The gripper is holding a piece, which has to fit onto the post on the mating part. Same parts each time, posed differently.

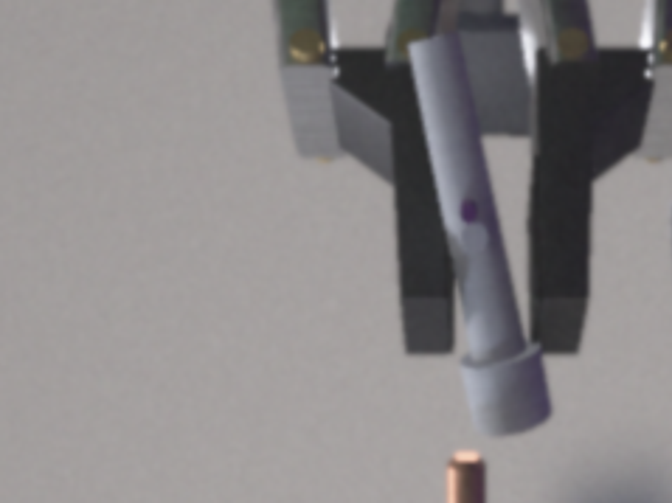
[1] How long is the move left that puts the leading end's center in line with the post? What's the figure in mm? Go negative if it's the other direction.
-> +7
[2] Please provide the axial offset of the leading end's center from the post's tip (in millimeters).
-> 3

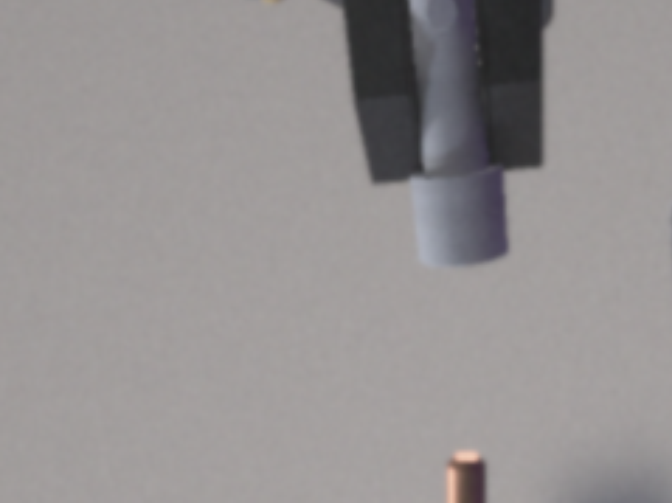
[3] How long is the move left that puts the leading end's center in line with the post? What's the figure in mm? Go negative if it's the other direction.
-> 0
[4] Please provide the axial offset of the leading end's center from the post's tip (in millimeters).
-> 26

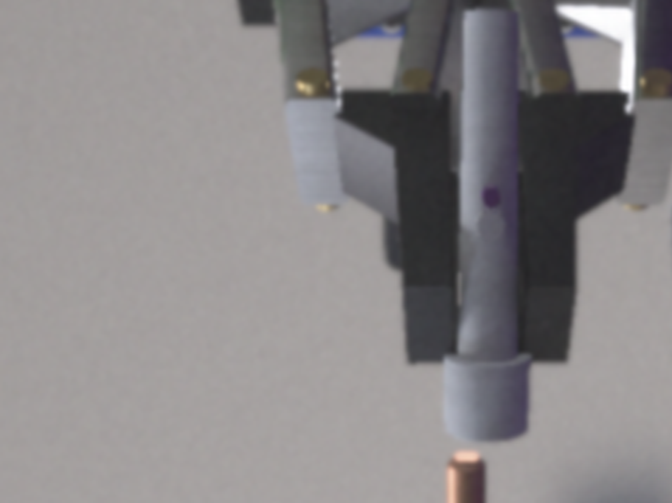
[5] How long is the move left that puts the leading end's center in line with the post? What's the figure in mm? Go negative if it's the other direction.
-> +3
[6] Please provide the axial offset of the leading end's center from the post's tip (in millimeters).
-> 4

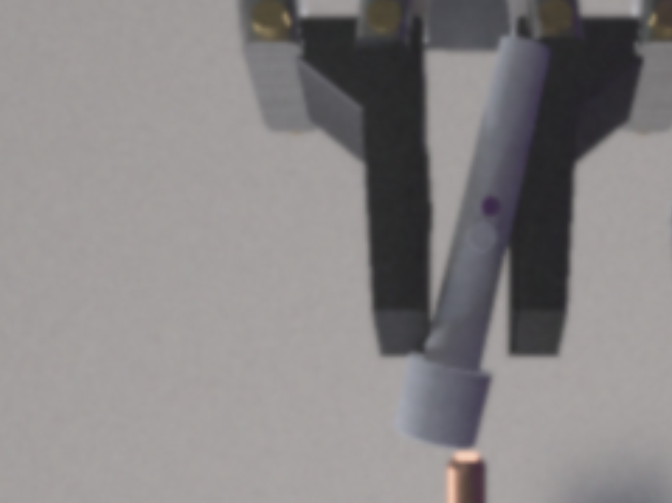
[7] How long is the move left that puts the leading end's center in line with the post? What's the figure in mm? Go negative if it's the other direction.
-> -4
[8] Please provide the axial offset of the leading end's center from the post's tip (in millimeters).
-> 3

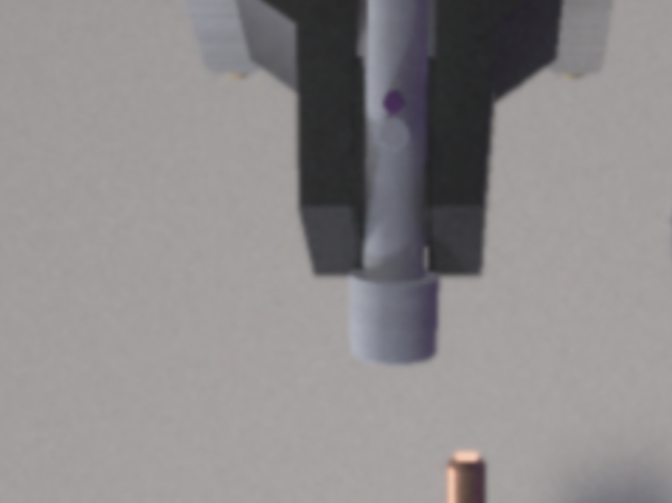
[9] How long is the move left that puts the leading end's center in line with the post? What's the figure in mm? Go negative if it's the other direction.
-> -10
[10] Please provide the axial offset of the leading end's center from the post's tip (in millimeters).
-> 14
